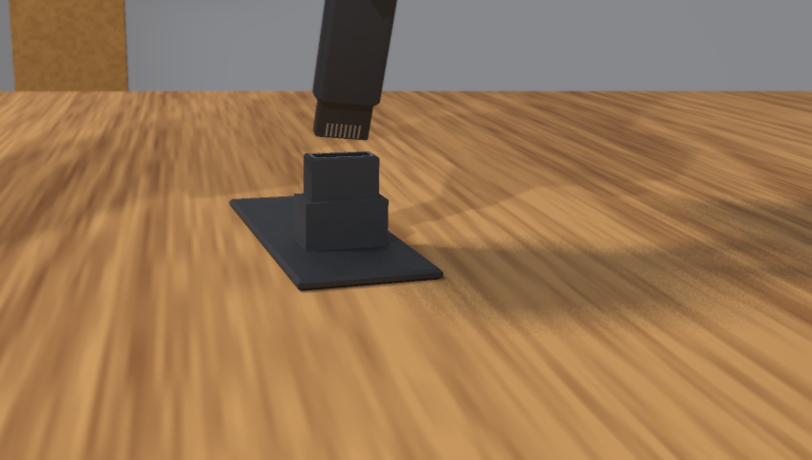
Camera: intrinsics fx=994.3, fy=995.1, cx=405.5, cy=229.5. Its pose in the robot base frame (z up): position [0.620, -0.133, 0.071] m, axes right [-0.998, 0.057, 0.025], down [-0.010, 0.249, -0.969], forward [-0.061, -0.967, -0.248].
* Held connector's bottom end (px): [340, 135]
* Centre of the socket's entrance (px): [341, 154]
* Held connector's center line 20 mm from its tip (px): [351, 61]
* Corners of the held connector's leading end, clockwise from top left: [312, 129], [364, 134], [368, 140], [315, 136]
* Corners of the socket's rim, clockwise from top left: [310, 154], [365, 152], [371, 155], [316, 157]
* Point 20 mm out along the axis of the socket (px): [342, 76]
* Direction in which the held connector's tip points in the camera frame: [-0.17, 0.88, 0.43]
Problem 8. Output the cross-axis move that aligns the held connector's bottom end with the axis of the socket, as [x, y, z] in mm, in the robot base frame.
[-0.3, 2.4, 0.0]
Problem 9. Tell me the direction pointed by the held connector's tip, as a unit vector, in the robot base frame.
[0.13, -0.21, -0.97]
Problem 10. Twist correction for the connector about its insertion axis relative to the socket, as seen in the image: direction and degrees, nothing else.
counterclockwise 6°
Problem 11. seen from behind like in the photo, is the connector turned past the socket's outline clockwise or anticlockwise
clockwise
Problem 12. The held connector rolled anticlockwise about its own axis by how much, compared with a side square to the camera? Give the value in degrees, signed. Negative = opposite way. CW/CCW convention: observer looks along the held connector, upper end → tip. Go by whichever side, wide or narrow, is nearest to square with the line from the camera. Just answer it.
13
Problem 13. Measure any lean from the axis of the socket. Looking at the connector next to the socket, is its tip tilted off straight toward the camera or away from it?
Its tip is tilted off away from the camera.
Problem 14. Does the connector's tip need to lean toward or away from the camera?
It needs to lean toward the camera.
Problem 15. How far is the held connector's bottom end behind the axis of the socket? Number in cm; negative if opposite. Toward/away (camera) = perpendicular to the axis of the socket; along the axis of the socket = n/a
0.24
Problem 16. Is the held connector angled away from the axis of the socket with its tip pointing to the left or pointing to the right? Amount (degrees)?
8° left
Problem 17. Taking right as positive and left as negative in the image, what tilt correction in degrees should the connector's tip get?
8°
